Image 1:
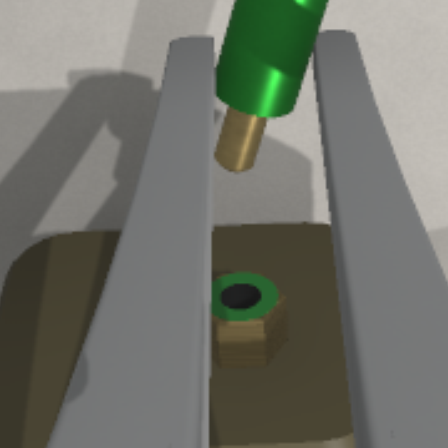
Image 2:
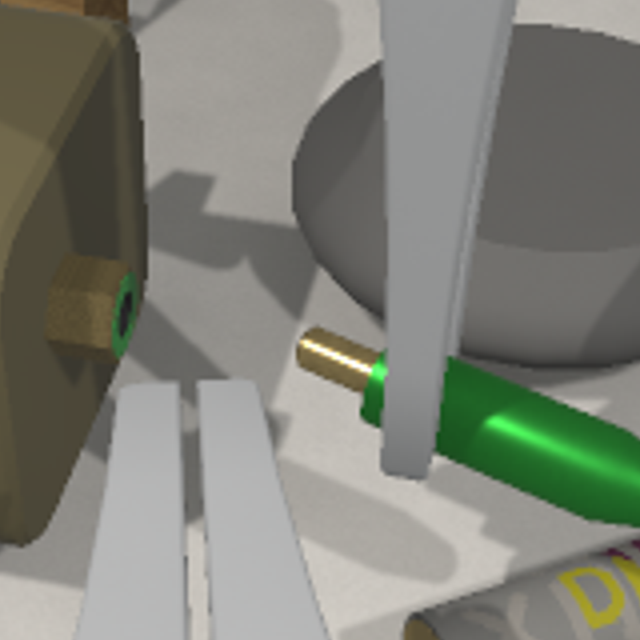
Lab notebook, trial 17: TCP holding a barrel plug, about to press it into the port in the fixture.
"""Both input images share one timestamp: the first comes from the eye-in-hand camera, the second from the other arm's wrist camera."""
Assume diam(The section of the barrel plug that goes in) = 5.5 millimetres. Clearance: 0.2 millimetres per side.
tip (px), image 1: (232, 164)
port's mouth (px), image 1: (240, 296)
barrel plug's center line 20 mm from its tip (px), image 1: (271, 33)
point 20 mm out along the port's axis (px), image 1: (233, 180)
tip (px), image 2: (303, 344)
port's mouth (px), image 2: (124, 314)
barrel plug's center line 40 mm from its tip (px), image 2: (609, 475)
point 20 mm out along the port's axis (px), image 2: (283, 340)
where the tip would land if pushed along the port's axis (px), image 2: (124, 315)
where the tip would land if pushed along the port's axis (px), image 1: (240, 296)

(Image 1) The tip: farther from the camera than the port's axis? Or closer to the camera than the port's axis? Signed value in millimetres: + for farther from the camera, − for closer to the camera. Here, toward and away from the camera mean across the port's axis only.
0.1

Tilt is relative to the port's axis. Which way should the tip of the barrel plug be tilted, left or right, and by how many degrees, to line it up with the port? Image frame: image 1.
Right, 17 degrees

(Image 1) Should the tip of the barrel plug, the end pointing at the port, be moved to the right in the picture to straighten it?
Yes

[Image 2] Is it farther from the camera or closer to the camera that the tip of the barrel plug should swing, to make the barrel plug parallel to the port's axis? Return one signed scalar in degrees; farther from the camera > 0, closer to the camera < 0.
-12
